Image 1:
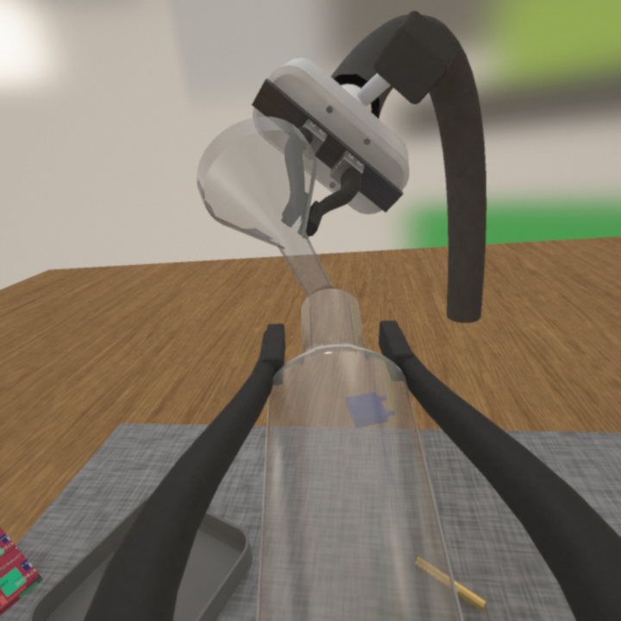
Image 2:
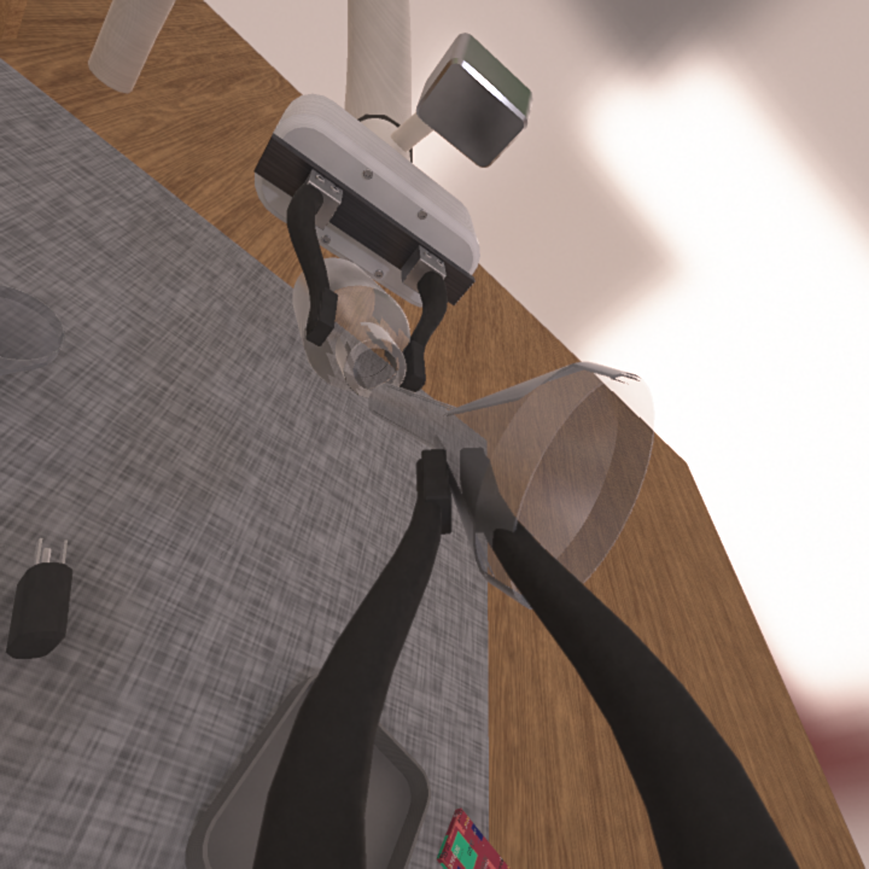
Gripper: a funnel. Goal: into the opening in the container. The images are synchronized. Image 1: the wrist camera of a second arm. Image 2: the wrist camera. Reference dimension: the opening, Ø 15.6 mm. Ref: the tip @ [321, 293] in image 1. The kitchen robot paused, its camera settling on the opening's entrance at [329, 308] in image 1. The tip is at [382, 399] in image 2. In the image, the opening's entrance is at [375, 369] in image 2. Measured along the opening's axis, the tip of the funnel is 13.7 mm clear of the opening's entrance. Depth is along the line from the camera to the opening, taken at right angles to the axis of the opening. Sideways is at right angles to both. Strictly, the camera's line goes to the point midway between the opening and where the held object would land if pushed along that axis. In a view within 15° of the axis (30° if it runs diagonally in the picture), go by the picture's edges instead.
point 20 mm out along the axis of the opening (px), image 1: [326, 274]

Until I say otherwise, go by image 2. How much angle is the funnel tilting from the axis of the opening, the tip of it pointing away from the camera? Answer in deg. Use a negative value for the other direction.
-13

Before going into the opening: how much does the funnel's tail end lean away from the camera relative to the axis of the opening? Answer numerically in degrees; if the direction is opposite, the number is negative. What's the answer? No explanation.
13
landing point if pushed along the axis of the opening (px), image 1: [322, 317]

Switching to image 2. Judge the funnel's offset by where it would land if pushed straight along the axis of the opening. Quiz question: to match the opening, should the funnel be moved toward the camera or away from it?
Toward it
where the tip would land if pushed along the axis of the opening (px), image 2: [374, 385]
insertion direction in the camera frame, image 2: [-0.28, -0.42, 0.86]
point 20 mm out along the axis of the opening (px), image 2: [387, 389]

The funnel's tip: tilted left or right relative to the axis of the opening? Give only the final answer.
left

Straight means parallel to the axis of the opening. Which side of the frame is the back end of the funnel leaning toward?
Right
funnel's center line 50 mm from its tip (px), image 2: [498, 453]

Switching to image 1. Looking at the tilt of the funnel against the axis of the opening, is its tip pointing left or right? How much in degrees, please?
right, 21°
